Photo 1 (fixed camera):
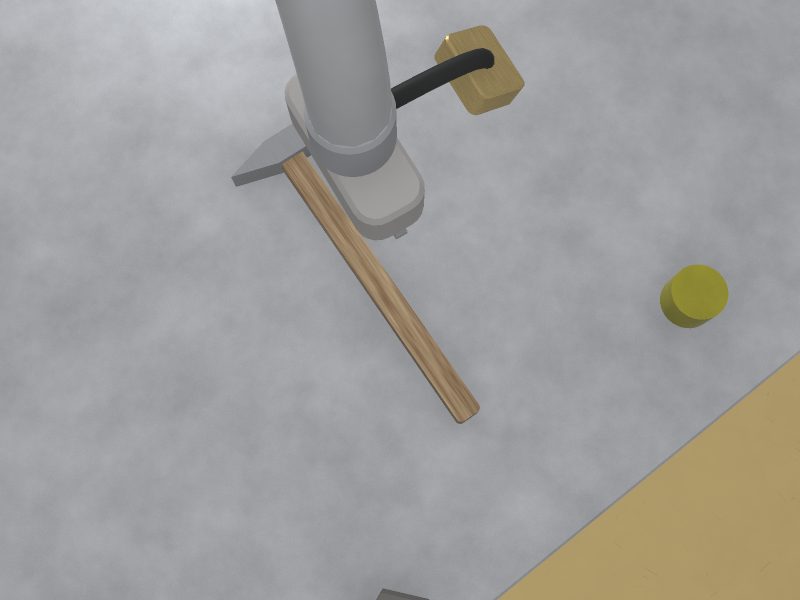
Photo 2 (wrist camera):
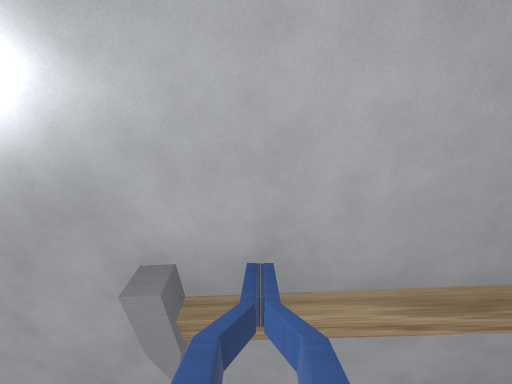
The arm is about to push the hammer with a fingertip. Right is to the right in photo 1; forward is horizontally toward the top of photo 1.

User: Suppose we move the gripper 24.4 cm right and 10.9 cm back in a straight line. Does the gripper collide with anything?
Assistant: Yes
